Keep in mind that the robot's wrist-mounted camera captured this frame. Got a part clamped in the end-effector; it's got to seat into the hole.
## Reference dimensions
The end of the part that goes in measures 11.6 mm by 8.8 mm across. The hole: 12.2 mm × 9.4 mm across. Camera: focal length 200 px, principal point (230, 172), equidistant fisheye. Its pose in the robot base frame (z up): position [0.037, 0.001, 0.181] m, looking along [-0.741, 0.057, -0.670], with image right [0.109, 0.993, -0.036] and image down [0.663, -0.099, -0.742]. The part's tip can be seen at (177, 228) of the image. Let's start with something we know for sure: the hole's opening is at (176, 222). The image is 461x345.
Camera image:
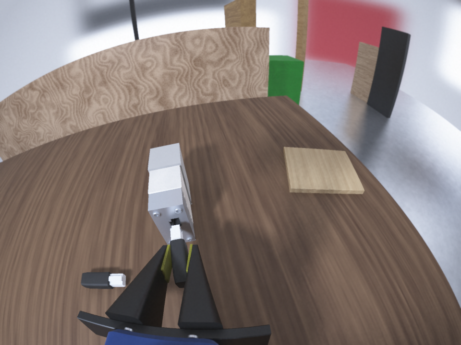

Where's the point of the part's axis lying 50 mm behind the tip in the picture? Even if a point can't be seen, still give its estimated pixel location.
(184, 284)
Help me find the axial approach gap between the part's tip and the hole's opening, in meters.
0.0066 m
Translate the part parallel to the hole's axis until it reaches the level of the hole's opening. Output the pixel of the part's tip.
(176, 222)
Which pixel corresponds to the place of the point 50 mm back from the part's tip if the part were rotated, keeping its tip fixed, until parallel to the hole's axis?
(184, 284)
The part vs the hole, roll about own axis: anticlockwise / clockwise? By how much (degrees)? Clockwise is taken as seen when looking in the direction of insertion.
Hard to tell from this view: probably between 10° clockwise and 21° anticlockwise. I'd look again from closer, or from another side.
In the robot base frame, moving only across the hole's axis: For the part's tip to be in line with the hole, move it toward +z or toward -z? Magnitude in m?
+z, 0.0001 m
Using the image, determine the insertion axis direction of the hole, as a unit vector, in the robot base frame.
[-0.99, -0.14, 0.00]
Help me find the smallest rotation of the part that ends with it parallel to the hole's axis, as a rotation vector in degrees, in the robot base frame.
[0, 0, 0]
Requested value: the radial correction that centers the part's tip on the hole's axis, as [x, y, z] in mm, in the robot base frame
[0.0, -0.1, 0.1]
